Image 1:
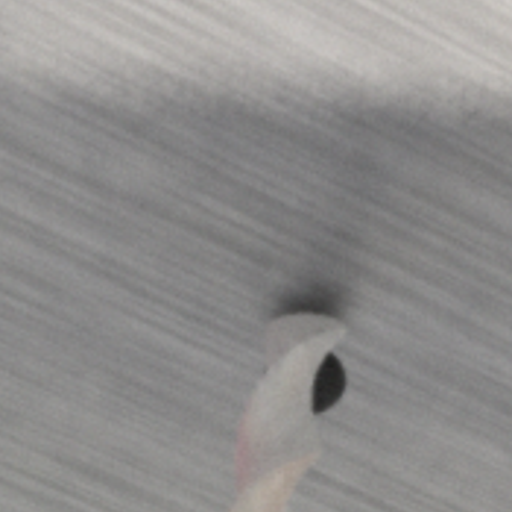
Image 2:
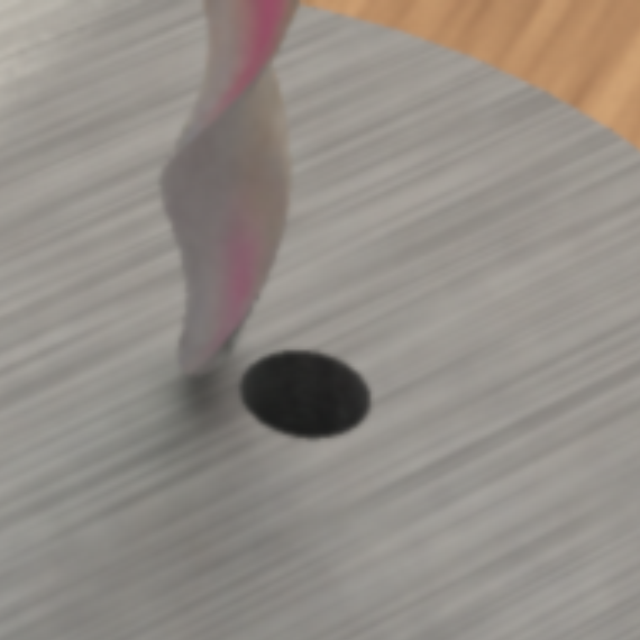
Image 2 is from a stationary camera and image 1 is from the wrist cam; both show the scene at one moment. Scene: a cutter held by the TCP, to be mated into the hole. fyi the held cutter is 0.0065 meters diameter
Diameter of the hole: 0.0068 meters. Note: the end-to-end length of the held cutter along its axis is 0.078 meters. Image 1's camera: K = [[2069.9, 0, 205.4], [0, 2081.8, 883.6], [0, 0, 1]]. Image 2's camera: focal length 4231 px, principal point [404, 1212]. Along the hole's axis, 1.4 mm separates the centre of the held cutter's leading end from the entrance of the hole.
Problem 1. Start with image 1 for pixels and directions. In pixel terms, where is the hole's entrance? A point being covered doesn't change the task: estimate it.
[304, 379]
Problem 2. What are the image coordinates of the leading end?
[305, 330]
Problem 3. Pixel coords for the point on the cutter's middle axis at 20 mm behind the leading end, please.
[271, 481]
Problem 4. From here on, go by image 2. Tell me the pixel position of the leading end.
[211, 334]
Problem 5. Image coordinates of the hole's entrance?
[305, 394]
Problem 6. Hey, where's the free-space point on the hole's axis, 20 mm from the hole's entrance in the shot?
[352, 70]
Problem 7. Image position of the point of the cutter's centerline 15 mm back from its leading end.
[232, 101]
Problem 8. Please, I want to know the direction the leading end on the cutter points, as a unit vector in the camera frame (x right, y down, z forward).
[-0.11, 0.58, 0.81]
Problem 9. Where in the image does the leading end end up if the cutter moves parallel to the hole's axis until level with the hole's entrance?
[208, 355]
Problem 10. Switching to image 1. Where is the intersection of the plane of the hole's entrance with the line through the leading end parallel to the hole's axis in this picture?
[307, 319]
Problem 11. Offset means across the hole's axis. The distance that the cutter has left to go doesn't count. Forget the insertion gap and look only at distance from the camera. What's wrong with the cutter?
Too close to the camera.
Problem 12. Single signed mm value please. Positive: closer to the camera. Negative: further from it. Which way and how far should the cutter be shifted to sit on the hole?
-5.5
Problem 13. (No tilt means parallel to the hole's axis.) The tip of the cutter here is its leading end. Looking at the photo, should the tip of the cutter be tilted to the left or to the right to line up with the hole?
To the left.
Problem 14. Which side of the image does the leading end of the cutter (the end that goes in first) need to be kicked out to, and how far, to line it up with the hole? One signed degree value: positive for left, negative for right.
3°
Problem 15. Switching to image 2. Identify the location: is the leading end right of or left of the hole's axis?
left
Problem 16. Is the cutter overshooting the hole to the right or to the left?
left
